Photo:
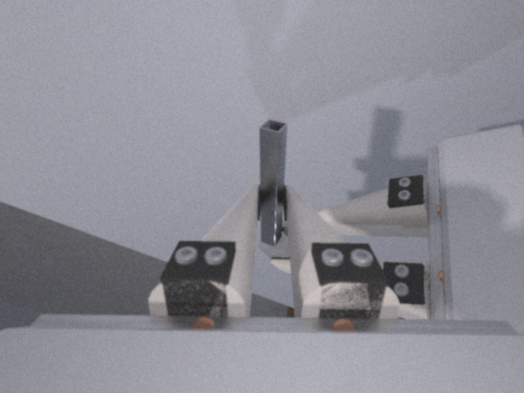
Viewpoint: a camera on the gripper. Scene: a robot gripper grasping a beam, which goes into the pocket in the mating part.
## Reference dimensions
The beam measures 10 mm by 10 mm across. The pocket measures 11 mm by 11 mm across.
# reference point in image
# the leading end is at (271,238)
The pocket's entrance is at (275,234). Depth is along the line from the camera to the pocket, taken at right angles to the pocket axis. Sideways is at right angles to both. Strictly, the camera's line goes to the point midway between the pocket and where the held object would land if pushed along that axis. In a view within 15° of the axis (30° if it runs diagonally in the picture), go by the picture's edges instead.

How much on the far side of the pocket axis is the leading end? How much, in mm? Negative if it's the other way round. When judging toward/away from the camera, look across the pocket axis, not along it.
-2.9
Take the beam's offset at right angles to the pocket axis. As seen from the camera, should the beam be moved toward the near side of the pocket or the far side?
far
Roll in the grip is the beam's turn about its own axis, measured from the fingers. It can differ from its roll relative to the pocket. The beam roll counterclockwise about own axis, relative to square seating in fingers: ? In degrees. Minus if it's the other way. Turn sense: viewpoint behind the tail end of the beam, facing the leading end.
-25
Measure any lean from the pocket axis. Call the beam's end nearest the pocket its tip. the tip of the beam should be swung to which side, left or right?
right
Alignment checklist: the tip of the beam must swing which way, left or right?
right
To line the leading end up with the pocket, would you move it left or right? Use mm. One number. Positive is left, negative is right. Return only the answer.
-4.0
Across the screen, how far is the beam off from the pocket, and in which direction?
4.0 mm to the left
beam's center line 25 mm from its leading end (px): (271,209)
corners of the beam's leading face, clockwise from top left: (267,230), (281,236), (275,247), (260,241)
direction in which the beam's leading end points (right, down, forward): [-0.01, 0.77, 0.64]
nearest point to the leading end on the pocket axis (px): (273,231)
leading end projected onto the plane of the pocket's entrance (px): (273,241)
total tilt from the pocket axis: 27 degrees
